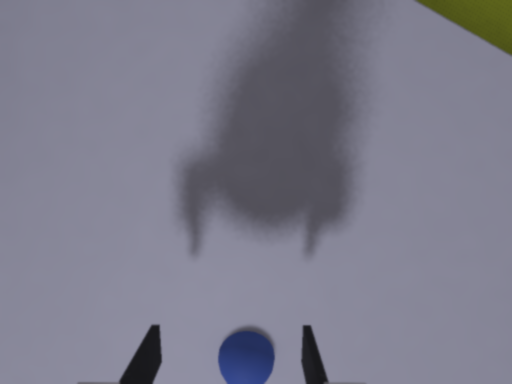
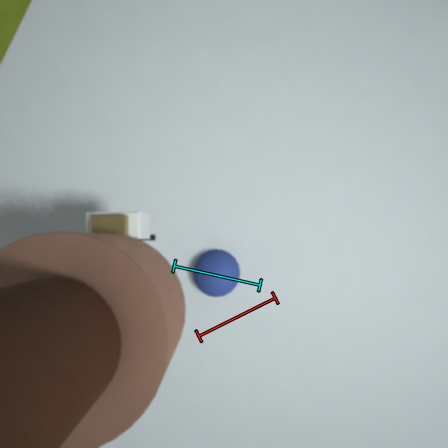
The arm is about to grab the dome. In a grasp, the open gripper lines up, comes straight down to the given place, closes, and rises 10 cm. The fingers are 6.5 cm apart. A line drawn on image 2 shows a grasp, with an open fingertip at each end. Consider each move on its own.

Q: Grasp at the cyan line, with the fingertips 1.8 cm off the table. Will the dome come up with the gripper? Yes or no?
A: No

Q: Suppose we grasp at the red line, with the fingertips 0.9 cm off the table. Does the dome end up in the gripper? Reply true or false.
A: false
